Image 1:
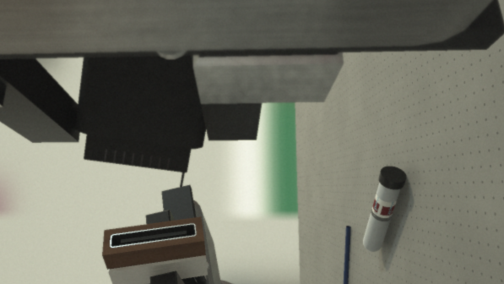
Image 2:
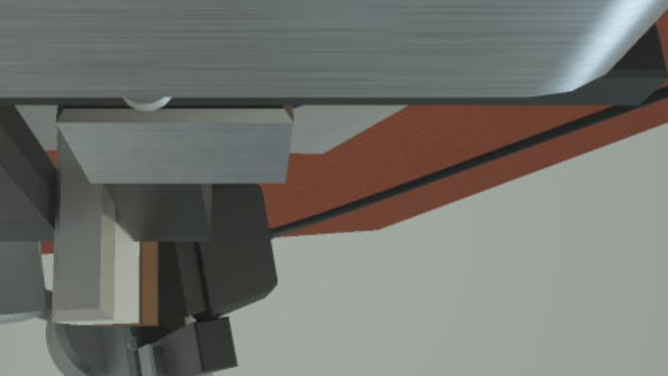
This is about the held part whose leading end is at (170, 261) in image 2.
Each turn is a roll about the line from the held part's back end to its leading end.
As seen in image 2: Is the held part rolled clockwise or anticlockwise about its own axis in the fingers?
Clockwise
